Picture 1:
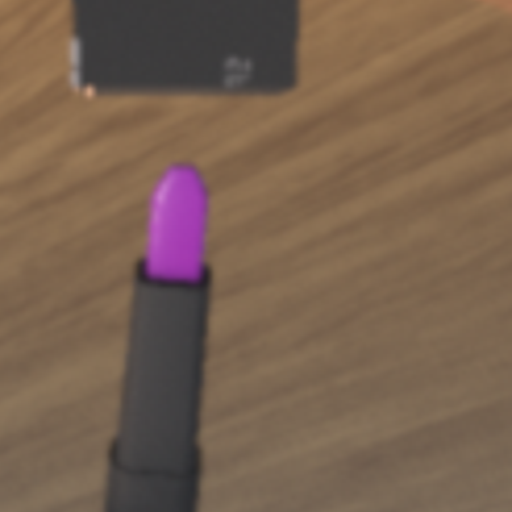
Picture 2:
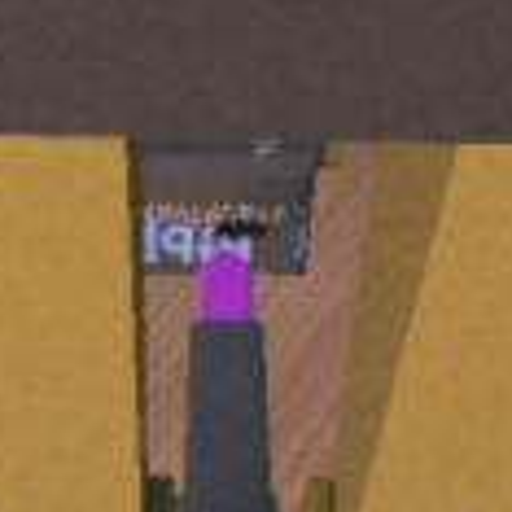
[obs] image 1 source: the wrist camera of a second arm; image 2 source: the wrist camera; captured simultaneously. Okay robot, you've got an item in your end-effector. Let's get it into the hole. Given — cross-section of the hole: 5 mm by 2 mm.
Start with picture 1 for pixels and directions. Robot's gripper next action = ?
Swing the item's back end 4° to the right and 4° toward the viewer, pivoting on its leading end. Twist it 2° clockwise, as seen from its back end. Shift the item 2 mm to the right and 4 mm away from the viewer. Then slide it straight in.

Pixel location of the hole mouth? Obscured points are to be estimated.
[210, 62]

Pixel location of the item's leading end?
[183, 166]

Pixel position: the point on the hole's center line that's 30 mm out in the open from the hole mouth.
[206, 362]

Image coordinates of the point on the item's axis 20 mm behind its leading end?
[165, 356]

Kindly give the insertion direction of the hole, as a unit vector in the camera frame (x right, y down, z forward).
[0.00, -0.92, -0.38]

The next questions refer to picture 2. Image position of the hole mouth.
[241, 229]

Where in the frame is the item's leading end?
[226, 251]

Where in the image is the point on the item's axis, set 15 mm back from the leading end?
[226, 368]

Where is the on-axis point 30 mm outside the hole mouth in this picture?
[270, 445]

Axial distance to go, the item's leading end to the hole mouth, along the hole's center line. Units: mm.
8 mm

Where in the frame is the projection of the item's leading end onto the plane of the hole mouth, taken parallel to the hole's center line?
[219, 198]

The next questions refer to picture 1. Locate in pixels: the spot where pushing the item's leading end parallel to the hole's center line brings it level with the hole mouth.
[184, 81]

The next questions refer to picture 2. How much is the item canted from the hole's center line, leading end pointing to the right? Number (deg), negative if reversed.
5

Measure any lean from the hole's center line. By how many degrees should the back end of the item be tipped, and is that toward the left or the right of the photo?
5°, toward the right.
